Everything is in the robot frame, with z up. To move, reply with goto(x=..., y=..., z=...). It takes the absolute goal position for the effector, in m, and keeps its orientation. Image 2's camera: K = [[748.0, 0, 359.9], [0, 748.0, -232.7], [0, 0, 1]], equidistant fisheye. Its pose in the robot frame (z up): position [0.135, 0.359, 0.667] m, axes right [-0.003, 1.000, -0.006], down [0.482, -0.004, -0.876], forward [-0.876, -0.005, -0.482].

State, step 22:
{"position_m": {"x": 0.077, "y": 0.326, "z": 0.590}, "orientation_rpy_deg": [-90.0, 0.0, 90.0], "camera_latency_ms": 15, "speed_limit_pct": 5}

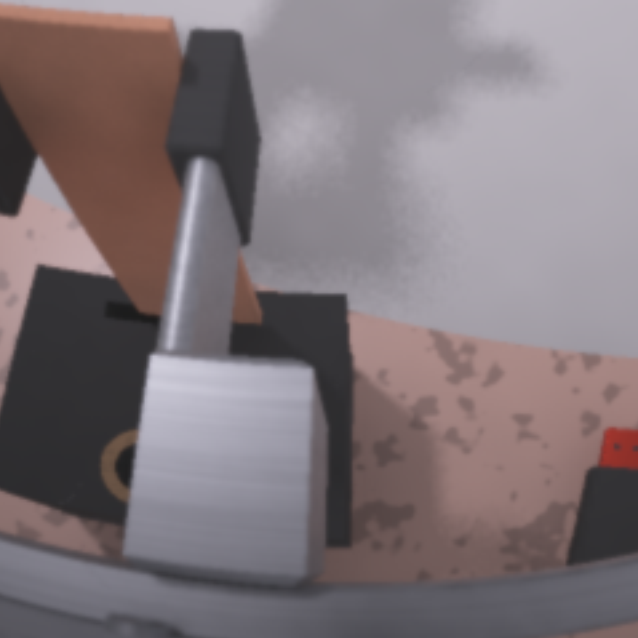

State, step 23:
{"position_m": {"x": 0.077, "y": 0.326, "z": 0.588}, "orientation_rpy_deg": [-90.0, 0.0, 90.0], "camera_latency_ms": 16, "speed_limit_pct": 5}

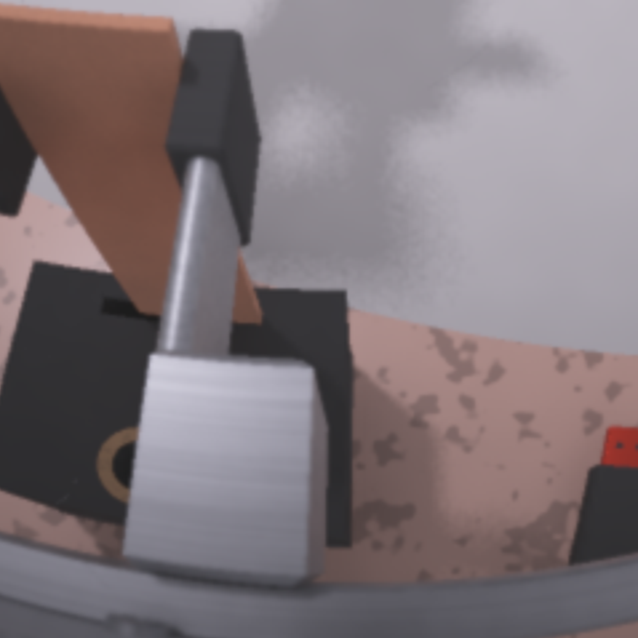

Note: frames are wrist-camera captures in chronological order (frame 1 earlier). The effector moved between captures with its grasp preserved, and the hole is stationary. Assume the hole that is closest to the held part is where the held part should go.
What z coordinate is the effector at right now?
0.588 m
